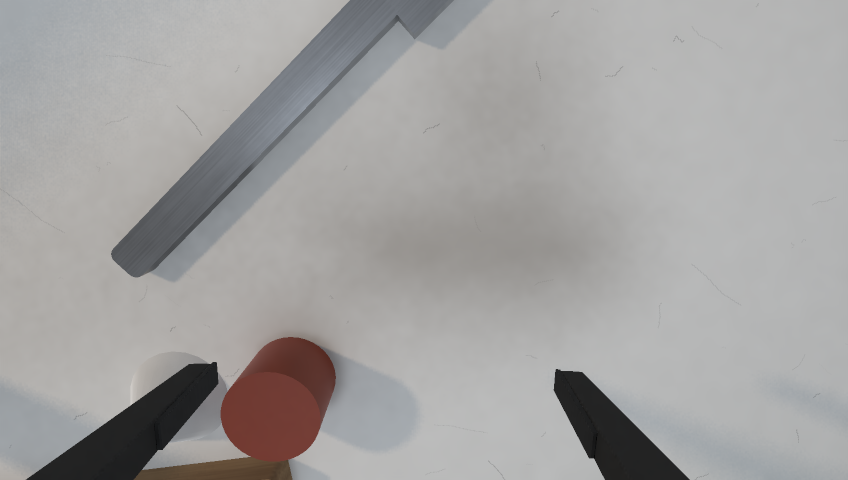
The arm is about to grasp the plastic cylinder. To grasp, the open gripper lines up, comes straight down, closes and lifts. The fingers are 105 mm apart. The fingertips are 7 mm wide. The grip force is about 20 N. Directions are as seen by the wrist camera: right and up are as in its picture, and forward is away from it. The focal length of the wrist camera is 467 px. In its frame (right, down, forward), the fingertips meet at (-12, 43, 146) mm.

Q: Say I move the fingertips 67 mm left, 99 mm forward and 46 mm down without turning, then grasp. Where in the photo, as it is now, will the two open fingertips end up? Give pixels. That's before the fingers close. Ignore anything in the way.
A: (172, 407) and (373, 411)

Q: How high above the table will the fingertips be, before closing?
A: 34 mm

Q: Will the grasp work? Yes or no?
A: Yes

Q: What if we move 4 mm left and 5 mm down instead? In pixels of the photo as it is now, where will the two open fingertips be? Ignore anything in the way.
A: (205, 389) and (541, 396)

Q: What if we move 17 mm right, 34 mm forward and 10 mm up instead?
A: (300, 321) and (573, 327)

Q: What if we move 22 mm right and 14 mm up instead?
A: (288, 326) and (624, 333)

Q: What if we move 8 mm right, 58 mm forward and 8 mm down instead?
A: (295, 352) and (535, 357)

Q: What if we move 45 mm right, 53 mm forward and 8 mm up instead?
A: (377, 317) and (623, 322)

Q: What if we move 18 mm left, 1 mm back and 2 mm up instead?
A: (159, 366) and (498, 373)
